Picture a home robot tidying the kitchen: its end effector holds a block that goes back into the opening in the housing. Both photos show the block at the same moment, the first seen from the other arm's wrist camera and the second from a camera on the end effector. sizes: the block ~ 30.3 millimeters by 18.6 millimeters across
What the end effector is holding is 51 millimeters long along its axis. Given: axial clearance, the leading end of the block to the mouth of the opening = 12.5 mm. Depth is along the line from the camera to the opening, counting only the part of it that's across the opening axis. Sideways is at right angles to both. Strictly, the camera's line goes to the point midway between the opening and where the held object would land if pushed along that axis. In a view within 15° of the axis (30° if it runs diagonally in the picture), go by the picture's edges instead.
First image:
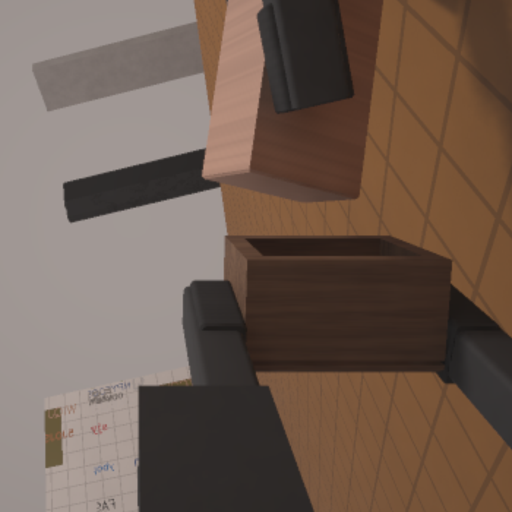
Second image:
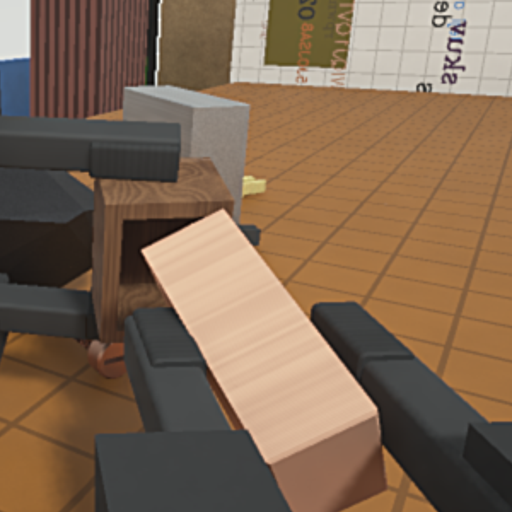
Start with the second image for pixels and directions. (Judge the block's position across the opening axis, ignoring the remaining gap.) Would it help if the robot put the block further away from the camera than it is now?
Yes

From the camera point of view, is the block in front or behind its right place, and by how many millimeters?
In front, 7.7 mm

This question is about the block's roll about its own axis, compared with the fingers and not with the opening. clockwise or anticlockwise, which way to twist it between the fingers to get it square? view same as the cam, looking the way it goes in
clockwise

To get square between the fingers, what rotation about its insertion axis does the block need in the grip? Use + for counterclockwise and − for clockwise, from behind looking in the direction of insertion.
-23°

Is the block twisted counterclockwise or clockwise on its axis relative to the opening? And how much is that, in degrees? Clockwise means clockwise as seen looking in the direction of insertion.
24 deg counterclockwise

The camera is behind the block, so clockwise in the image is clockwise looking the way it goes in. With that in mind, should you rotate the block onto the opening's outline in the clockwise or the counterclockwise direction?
Rotate it in the clockwise direction.

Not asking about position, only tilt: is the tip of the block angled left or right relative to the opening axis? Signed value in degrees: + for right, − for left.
-9

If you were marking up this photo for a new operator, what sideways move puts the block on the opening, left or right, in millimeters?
Left, 7.8 mm

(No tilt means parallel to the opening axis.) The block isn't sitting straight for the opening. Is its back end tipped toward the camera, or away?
Away
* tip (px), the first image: [278, 189]
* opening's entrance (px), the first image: [326, 246]
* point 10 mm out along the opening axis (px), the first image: [328, 202]
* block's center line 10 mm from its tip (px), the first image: [284, 146]
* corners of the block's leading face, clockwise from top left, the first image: [205, 179], [249, 172], [355, 199], [302, 202]
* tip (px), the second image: [198, 271]
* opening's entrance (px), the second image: [163, 276]
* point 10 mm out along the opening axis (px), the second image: [171, 301]
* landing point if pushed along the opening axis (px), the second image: [185, 241]
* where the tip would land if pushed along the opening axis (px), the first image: [277, 242]

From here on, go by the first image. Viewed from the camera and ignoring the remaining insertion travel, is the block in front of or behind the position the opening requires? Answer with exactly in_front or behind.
behind
